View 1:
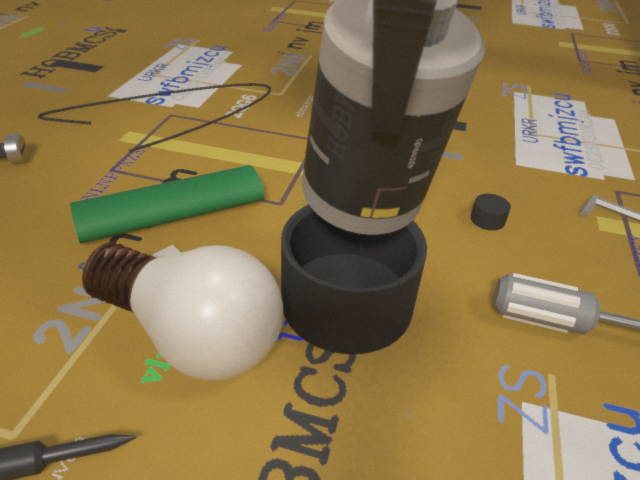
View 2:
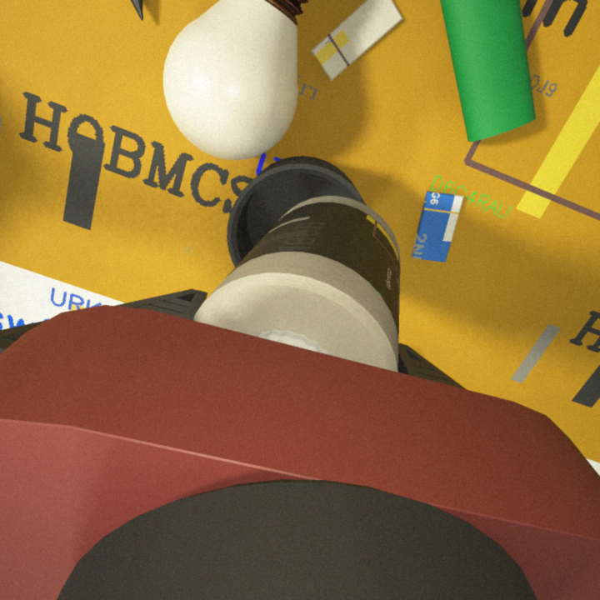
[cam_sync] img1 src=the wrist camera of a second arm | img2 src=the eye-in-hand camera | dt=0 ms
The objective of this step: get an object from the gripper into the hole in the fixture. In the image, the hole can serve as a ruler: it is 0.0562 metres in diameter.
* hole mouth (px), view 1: (353, 239)
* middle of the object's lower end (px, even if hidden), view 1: (361, 190)
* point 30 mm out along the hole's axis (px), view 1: (360, 182)
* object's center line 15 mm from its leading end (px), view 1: (368, 165)
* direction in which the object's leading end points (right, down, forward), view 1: [-0.11, 0.62, 0.77]
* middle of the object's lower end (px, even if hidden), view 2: (332, 260)
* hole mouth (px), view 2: (299, 240)
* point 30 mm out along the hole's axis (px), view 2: (297, 261)
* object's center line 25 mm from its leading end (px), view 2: (322, 286)
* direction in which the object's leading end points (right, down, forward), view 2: [0.22, -0.45, 0.87]
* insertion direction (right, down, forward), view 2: [0.03, -0.40, 0.92]
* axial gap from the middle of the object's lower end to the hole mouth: 16.3 mm
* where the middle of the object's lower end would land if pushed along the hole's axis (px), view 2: (330, 249)
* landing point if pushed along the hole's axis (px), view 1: (358, 219)
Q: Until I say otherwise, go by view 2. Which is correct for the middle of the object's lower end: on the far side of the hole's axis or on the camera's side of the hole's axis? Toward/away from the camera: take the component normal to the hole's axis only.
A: far side
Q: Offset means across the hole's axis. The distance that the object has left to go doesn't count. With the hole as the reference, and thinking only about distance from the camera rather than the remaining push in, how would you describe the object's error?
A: Further from the camera than the target
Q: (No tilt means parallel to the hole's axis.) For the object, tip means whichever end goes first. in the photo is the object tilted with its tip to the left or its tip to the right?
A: right
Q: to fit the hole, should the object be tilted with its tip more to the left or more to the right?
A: left
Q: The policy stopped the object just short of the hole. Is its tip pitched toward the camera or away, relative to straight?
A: Its tip is pitched toward the camera.
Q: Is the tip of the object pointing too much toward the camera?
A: Yes
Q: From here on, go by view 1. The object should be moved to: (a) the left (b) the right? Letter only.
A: a
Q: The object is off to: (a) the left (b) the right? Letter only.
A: b
